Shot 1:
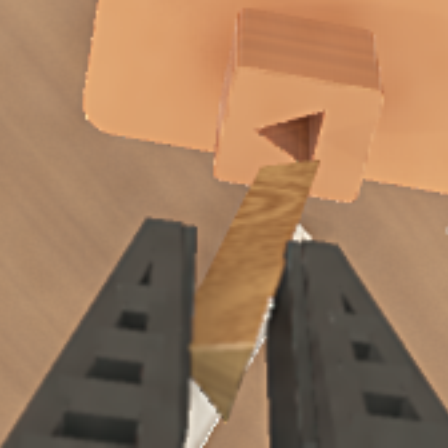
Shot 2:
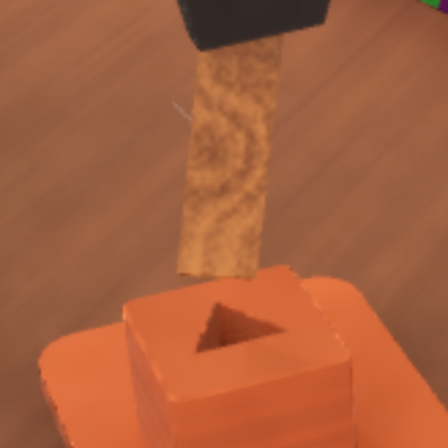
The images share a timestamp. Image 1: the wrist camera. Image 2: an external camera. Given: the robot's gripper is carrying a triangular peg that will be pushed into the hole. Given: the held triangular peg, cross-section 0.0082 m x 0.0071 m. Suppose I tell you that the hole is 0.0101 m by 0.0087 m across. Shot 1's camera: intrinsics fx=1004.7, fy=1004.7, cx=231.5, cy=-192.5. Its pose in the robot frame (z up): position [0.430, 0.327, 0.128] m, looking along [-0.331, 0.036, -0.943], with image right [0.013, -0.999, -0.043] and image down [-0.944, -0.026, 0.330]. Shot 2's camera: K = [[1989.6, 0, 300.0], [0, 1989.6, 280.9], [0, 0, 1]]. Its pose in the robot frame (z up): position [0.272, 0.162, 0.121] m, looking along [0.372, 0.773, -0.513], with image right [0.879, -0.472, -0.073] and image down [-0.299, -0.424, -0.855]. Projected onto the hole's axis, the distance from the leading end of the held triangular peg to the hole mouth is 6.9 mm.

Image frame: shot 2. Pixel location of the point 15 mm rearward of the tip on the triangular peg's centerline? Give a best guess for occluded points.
[227, 127]
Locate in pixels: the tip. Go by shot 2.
[212, 272]
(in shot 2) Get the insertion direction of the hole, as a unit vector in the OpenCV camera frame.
[0.07, 0.86, 0.51]
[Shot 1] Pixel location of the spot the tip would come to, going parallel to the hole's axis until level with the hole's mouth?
[293, 146]
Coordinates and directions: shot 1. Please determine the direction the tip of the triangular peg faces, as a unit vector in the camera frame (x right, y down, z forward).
[0.22, -0.02, 0.98]
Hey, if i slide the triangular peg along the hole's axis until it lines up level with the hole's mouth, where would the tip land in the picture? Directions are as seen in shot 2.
[219, 330]
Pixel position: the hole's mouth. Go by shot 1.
[297, 137]
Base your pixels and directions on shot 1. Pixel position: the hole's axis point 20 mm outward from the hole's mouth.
[300, 244]
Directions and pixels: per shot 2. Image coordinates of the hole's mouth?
[233, 327]
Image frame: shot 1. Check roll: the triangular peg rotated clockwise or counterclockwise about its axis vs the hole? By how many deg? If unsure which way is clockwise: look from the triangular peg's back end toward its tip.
Clockwise, 7°
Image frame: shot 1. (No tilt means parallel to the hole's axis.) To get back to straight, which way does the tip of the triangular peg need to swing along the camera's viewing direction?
Toward the camera
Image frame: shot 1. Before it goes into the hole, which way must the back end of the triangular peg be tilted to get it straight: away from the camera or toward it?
The back end must be tilted 18° away from the camera.
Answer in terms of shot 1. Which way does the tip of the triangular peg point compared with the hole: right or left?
Right
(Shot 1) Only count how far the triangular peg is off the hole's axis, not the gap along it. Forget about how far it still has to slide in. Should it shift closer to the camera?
Yes
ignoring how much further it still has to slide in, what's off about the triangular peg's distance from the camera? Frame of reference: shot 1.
it's too far
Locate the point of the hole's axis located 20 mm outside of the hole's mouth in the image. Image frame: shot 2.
[214, 156]
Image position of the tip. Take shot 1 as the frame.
[294, 180]
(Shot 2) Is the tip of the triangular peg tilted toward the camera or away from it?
toward
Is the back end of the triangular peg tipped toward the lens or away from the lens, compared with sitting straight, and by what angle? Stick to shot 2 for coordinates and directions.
Away from the lens, 17°
